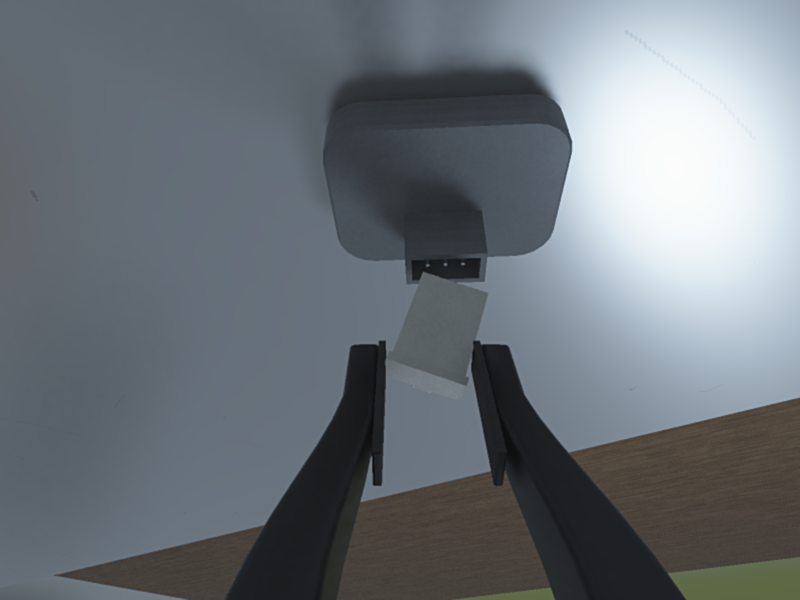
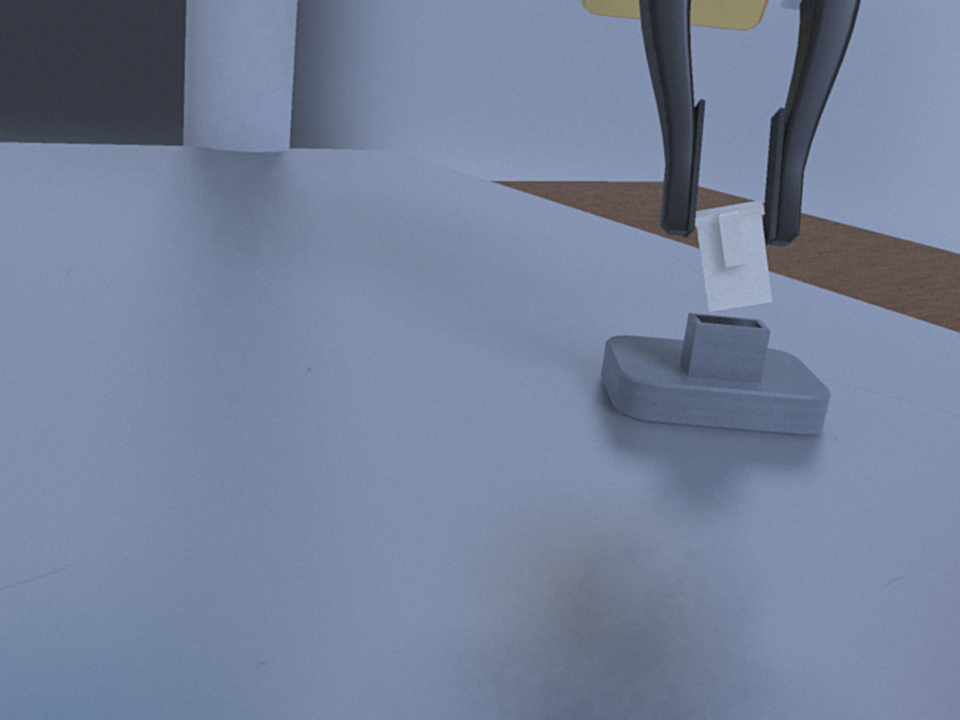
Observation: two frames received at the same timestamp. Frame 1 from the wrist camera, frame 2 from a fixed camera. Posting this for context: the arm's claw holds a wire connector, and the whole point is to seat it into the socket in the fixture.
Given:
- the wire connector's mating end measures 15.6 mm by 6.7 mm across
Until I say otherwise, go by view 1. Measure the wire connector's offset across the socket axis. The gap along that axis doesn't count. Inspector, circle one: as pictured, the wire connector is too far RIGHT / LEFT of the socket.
Right

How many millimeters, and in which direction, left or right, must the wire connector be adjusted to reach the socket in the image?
1.3 mm, left

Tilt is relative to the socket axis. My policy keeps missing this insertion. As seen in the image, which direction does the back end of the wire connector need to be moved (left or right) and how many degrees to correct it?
Right, 18 degrees

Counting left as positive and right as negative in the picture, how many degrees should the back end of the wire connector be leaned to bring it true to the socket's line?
-18°

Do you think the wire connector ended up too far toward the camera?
No

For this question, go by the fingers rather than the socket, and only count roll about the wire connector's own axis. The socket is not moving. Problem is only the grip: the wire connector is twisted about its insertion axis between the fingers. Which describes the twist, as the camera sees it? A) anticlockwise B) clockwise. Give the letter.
B

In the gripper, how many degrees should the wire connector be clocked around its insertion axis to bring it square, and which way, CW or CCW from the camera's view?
7° CCW

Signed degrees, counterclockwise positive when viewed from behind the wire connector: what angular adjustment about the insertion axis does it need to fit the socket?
+10
